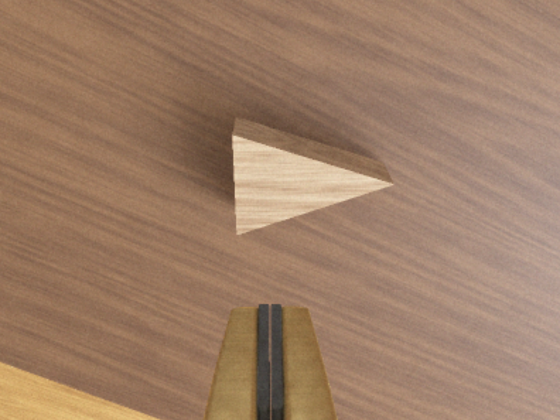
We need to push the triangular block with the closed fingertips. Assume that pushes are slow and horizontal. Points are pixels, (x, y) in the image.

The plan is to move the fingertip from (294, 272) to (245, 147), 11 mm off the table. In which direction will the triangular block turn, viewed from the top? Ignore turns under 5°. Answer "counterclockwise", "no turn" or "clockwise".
clockwise
